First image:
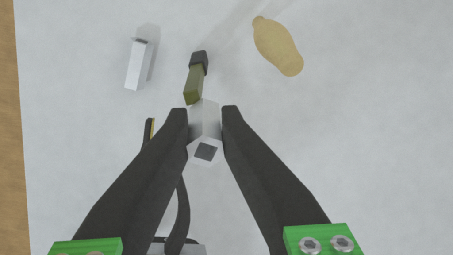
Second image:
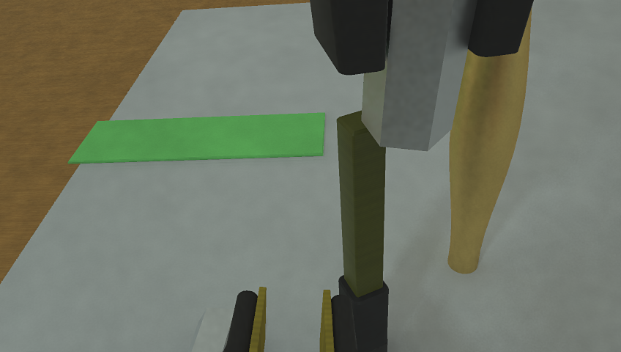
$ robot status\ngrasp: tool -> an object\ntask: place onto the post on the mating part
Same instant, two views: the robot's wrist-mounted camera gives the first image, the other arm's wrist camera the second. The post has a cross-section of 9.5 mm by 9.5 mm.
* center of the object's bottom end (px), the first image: (205, 112)
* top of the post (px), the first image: (191, 98)
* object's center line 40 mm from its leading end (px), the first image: (205, 149)
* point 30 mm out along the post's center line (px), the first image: (187, 118)
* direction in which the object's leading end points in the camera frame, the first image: [-0.05, -0.52, 0.85]
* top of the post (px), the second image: (361, 119)
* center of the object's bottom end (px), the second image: (405, 125)
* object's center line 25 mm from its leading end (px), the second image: (418, 24)
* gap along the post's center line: 1.8 mm
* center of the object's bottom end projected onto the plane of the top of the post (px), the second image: (405, 132)
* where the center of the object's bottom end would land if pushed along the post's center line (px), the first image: (205, 111)

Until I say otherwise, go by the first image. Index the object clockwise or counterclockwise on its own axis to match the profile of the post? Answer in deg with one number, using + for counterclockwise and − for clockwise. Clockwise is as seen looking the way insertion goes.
35

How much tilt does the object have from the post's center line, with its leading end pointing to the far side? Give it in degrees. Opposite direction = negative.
-4

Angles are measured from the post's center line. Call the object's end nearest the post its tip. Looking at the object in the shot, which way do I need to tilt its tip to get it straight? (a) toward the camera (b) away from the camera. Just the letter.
b

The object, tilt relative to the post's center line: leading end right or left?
left

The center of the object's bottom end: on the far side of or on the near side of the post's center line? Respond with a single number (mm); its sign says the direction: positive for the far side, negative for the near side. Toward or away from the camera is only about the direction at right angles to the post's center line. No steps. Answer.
7.3

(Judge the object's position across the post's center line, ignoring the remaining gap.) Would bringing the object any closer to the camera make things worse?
No

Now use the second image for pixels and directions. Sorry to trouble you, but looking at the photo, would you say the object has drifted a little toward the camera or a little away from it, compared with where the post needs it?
toward
